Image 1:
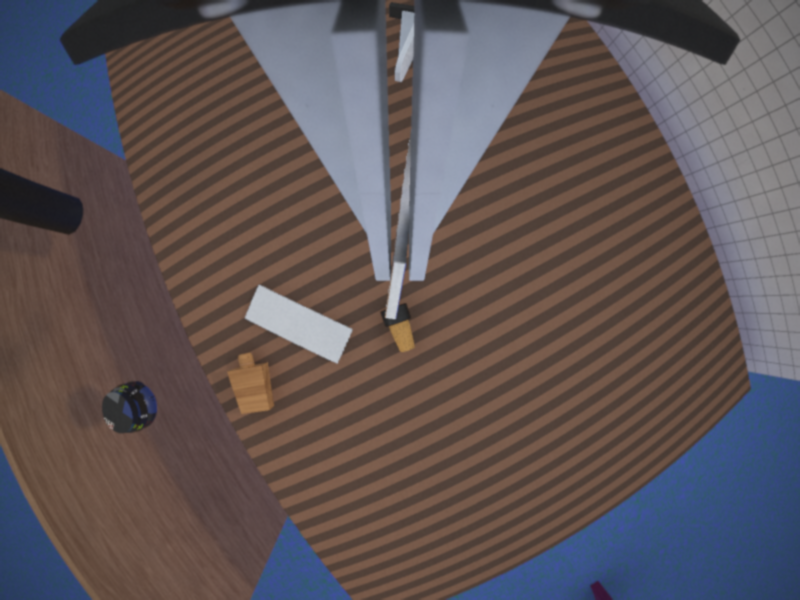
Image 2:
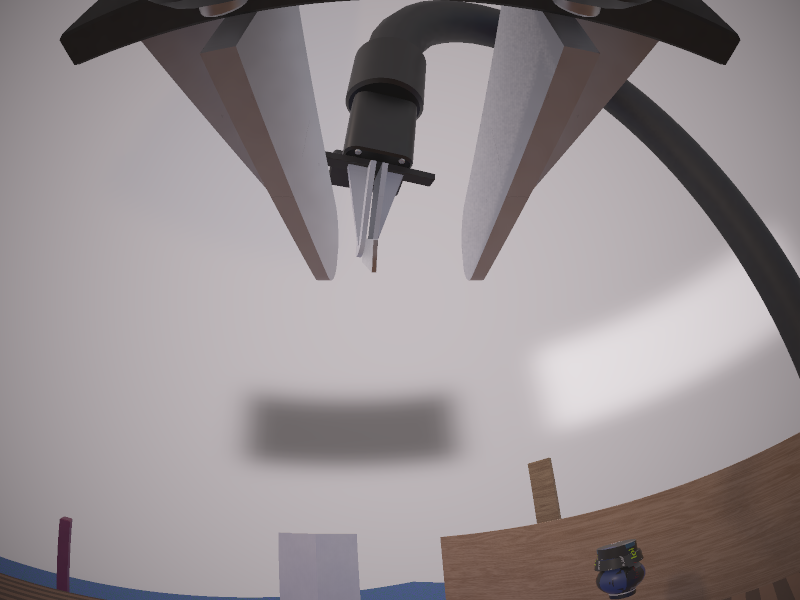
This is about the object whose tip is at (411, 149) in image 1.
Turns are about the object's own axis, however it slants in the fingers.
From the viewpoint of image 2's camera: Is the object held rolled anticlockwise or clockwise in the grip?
anticlockwise
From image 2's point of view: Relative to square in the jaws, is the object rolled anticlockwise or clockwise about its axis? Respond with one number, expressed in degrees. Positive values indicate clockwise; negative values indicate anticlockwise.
-7
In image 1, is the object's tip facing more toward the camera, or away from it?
away
